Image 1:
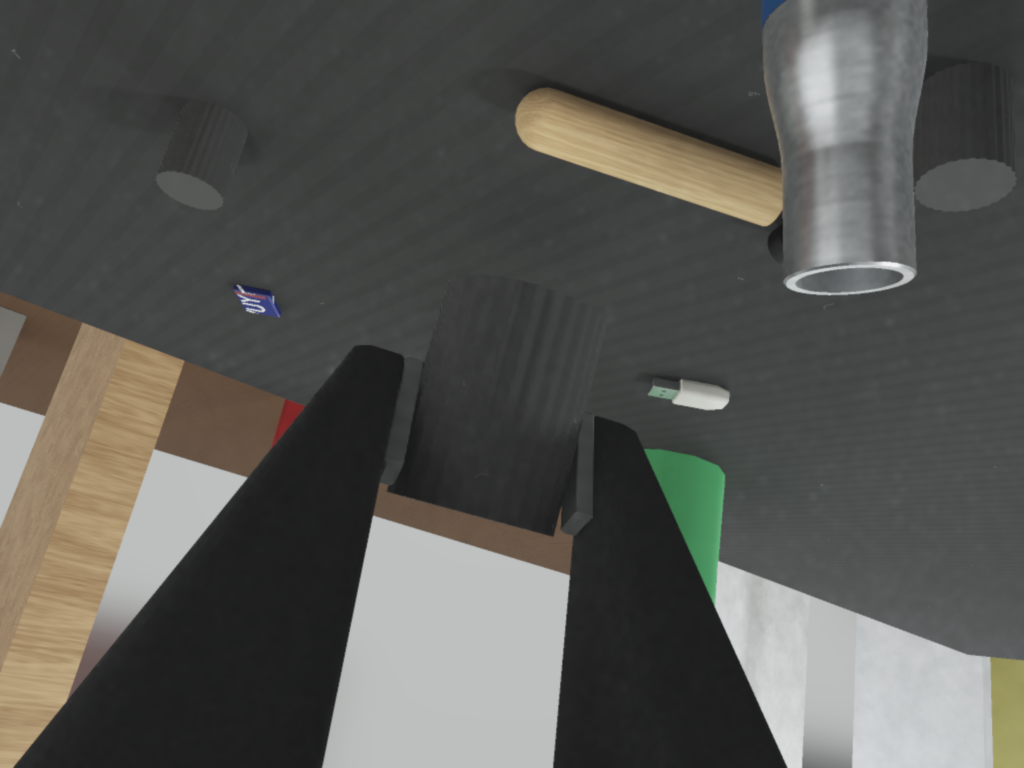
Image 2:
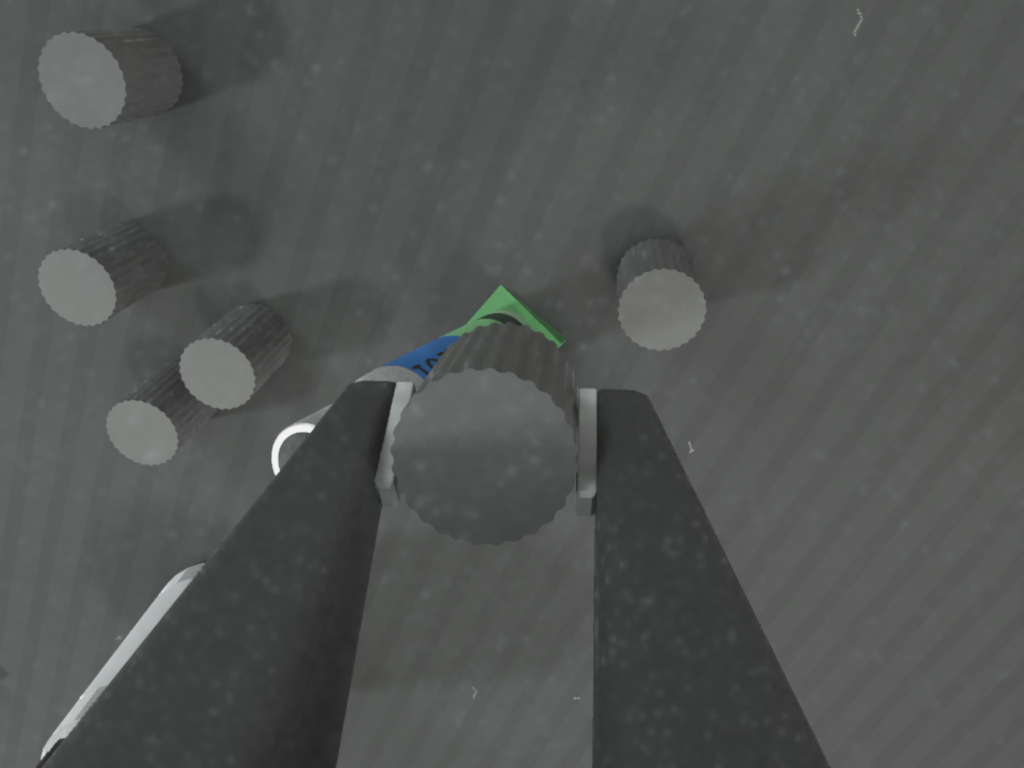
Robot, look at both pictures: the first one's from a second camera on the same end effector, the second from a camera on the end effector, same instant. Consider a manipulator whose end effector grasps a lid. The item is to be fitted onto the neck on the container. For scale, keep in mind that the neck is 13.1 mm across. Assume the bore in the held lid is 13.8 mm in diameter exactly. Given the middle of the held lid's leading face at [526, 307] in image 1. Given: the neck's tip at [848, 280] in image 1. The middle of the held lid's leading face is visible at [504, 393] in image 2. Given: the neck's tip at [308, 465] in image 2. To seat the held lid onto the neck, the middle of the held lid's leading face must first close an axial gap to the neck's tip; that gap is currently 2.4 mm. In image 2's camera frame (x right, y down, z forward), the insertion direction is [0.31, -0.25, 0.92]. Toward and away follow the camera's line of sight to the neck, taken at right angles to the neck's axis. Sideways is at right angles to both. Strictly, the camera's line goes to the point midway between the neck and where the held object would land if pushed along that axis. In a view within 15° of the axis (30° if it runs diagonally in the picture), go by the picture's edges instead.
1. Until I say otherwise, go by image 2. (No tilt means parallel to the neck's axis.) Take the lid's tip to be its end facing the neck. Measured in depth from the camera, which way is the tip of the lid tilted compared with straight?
Away from the camera

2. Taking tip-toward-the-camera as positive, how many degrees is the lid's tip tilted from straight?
-11 degrees

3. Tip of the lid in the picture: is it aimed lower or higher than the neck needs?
higher

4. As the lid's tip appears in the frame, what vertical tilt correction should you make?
Tip tilted down

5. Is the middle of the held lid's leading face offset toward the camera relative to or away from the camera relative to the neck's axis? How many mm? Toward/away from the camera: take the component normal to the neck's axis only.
Toward, 34 mm
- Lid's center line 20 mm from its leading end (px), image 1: [480, 476]
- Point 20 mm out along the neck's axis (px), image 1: [852, 469]
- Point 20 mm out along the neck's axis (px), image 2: [221, 520]
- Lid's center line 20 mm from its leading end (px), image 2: [488, 445]
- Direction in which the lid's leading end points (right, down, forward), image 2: [0.08, -0.26, 0.96]
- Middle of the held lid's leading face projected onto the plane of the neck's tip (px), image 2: [510, 388]
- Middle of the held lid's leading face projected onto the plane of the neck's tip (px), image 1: [526, 286]
